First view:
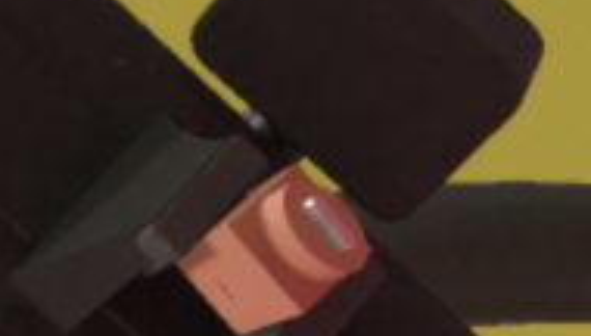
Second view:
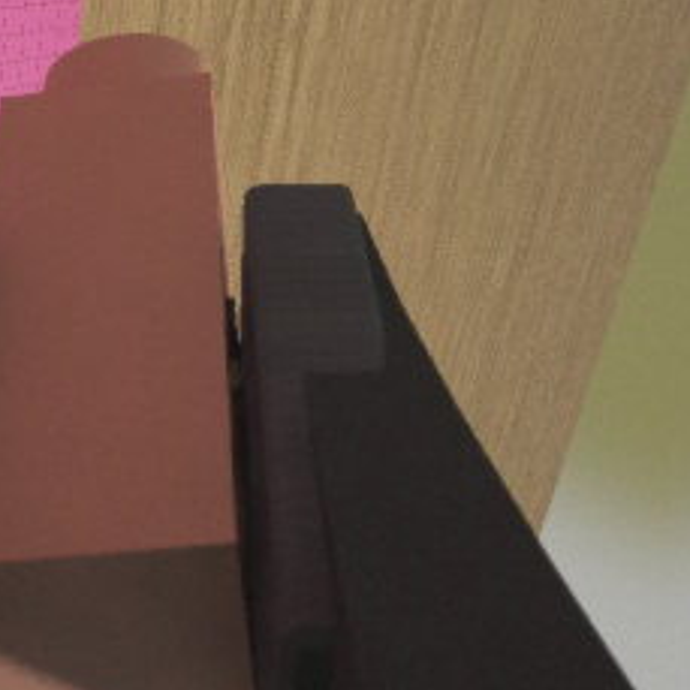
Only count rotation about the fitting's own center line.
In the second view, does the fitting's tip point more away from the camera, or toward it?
away
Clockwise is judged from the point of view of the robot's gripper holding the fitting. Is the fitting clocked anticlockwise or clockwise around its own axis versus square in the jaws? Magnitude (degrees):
anticlockwise, 6°
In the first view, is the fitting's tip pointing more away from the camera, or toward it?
toward
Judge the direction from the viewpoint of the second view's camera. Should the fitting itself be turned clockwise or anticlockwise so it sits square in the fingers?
clockwise
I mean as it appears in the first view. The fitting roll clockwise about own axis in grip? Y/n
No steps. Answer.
yes
